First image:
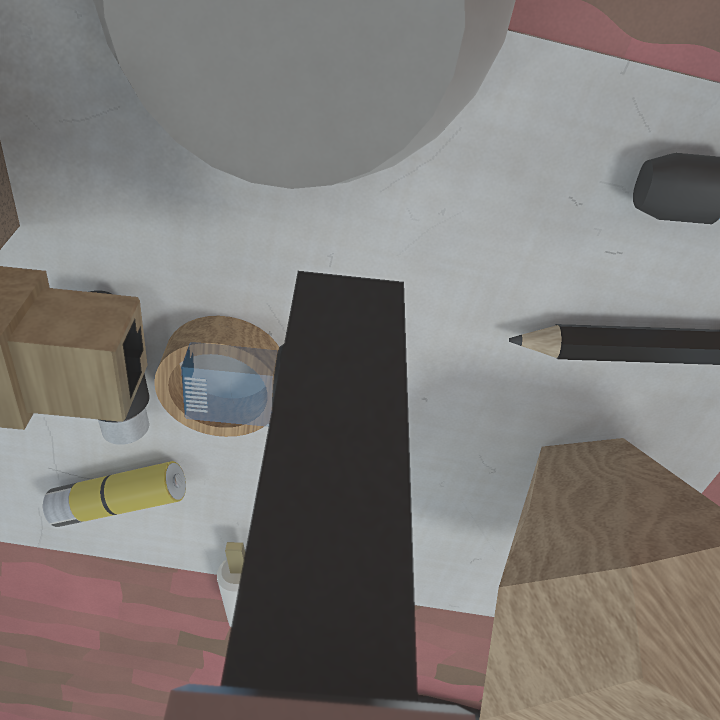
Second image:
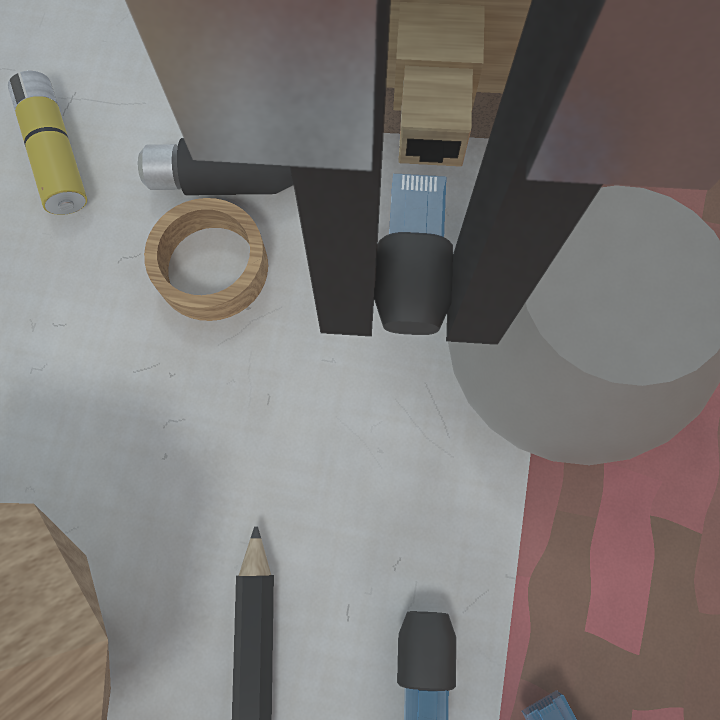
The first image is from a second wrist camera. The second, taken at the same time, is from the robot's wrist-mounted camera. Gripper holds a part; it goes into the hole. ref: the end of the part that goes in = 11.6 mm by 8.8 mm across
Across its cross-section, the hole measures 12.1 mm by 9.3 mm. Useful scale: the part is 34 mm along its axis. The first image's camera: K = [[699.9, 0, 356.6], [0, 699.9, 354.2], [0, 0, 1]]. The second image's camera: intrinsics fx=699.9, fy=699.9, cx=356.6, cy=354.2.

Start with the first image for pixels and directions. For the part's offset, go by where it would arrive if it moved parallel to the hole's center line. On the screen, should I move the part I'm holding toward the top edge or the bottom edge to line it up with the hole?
top

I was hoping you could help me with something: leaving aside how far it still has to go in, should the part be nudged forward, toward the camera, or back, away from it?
forward

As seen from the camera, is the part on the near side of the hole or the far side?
far
